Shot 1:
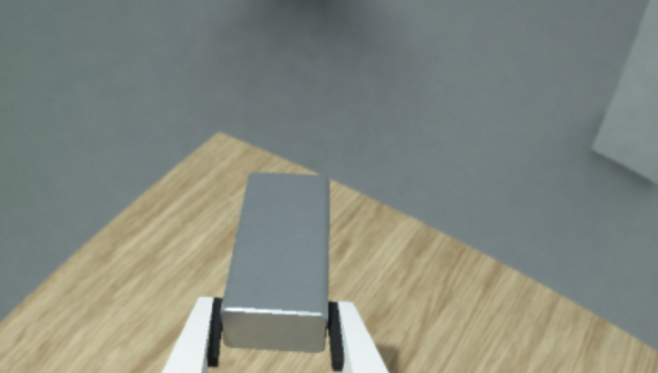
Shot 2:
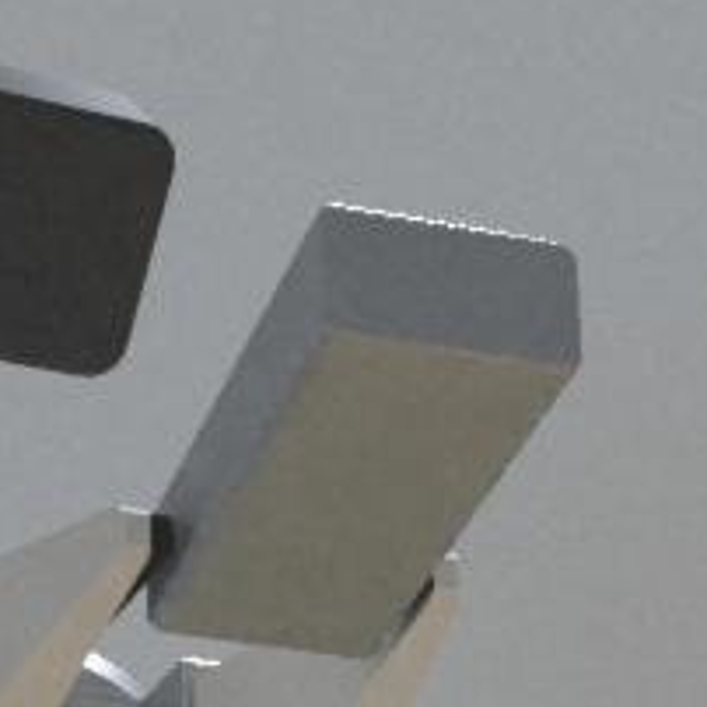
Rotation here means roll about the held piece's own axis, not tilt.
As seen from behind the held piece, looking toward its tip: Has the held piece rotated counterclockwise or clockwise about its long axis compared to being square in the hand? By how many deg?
counterclockwise, 2 degrees
